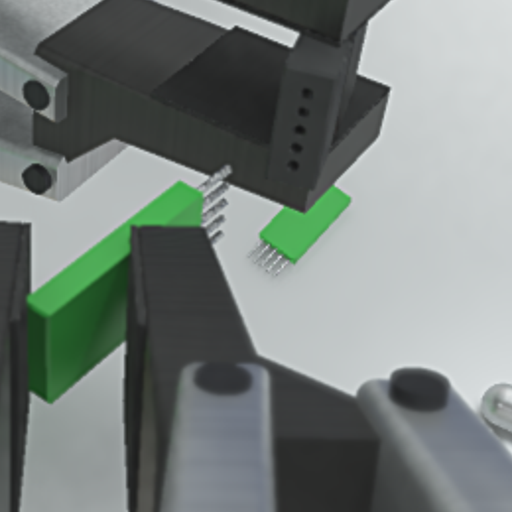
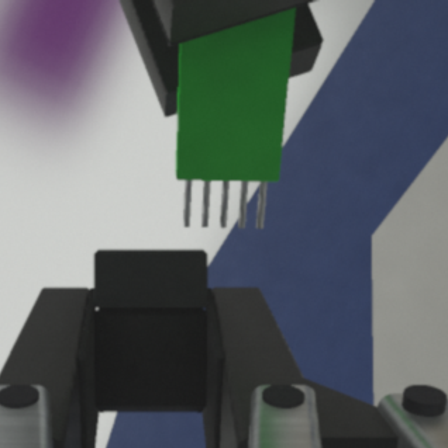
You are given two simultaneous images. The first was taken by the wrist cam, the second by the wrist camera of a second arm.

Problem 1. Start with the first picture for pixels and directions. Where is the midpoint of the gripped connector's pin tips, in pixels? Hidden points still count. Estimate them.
[224, 201]

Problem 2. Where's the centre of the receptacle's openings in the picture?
[299, 131]

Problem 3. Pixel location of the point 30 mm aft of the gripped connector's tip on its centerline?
[59, 336]

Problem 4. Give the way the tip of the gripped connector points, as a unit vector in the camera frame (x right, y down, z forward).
[0.65, -0.52, 0.56]

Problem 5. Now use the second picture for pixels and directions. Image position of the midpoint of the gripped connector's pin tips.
[223, 226]

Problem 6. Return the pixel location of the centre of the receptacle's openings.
[150, 250]

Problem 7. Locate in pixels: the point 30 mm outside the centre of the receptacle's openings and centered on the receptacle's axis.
[150, 38]

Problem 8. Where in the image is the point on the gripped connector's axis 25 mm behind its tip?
[235, 39]

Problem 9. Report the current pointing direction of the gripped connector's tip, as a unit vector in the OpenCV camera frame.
[-0.02, 0.88, 0.48]

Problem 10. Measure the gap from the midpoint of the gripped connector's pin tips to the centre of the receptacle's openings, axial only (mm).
3.6 mm

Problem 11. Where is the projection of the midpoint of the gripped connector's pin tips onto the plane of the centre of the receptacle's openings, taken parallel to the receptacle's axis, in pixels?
[222, 253]

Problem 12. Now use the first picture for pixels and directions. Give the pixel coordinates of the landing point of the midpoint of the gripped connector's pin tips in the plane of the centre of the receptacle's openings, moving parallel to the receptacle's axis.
[232, 184]

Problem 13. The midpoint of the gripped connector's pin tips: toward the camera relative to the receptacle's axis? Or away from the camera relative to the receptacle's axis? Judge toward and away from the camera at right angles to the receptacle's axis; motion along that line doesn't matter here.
Away

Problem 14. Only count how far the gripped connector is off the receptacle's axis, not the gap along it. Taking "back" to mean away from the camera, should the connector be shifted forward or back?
forward

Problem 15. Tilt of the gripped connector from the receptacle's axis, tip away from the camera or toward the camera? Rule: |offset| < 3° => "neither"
Toward

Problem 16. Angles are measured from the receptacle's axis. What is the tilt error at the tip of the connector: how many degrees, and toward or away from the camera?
5° toward the camera

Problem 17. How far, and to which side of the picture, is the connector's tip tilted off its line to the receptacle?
19° to the right

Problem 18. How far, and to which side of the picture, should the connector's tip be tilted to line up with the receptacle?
19° to the left

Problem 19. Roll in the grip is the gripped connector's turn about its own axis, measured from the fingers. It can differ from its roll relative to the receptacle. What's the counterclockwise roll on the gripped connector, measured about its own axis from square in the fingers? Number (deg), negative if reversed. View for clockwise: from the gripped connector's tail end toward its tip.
1

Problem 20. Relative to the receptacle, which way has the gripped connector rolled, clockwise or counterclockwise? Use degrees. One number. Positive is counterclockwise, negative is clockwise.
1

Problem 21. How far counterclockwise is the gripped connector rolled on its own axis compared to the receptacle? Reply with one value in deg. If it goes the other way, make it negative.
1

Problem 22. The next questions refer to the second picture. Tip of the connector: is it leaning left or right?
Left.

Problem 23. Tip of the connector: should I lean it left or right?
Right.
